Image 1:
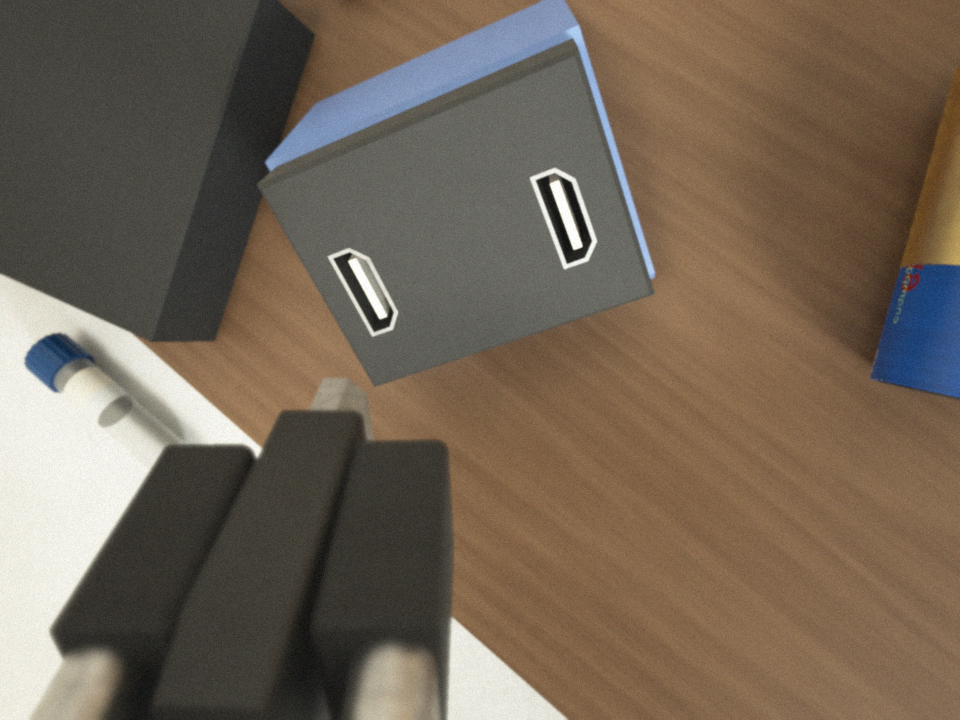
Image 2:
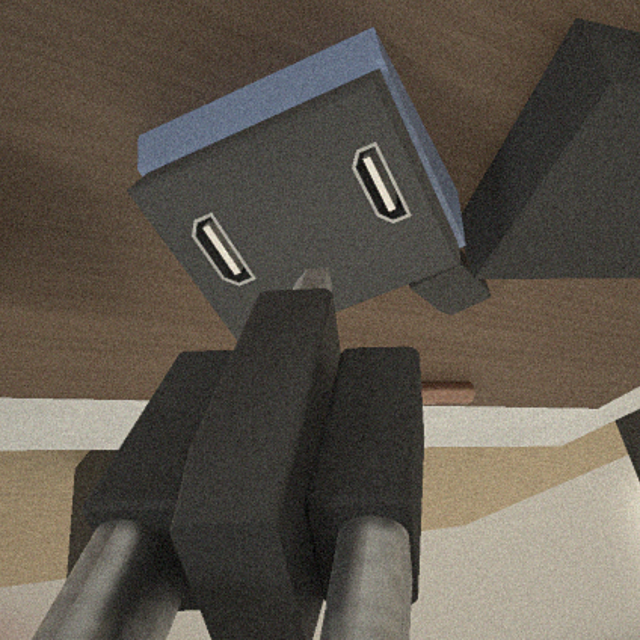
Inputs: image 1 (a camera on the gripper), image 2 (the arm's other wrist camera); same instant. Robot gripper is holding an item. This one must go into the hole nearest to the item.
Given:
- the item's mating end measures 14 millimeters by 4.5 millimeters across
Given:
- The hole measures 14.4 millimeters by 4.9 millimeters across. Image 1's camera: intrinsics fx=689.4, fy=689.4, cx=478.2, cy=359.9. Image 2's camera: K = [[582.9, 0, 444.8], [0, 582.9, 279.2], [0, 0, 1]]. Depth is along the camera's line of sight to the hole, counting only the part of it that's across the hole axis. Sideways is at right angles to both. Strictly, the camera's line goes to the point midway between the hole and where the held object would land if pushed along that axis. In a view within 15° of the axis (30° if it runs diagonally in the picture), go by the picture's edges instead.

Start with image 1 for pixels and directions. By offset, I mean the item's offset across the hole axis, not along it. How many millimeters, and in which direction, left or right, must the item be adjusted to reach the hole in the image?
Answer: 4.6 mm, left
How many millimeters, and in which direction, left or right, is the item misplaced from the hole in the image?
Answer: 4.6 mm, right
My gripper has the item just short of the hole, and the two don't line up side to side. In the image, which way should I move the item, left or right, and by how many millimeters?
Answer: Left, 4.6 mm
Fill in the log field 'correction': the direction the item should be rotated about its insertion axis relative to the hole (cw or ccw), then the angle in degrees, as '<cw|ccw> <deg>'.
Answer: ccw 21
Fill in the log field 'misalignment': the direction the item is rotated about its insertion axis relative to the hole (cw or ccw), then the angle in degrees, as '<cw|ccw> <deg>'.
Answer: cw 21
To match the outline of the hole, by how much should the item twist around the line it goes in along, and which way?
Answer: Anticlockwise, 21°.
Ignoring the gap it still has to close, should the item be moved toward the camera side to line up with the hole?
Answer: No
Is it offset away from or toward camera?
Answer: Toward
